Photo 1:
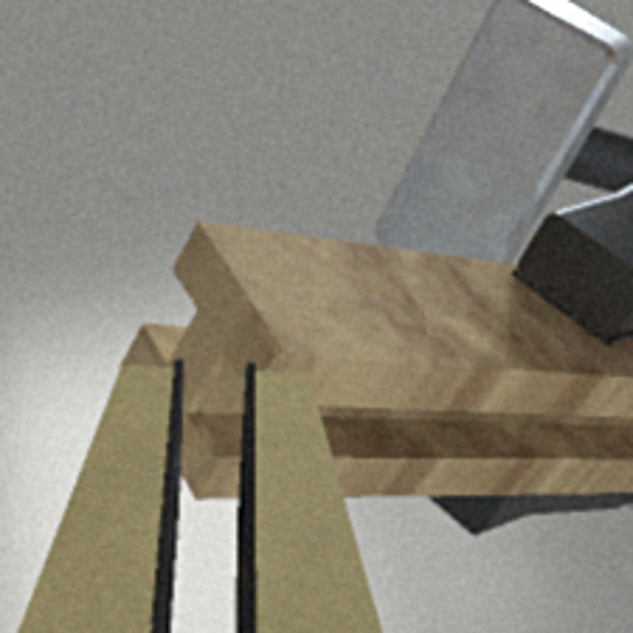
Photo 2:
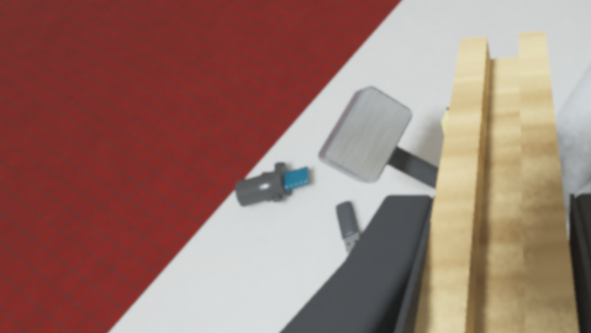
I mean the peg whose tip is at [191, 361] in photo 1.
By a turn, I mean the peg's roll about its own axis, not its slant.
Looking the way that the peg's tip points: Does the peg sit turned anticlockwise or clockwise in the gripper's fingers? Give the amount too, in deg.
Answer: 5.7° anticlockwise
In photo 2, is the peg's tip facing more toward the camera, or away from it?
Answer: Away
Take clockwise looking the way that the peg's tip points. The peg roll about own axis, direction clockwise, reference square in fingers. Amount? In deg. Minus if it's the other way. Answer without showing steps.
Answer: -5.7
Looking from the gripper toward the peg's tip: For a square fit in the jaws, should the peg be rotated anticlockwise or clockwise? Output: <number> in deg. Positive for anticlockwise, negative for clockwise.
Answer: -5.7
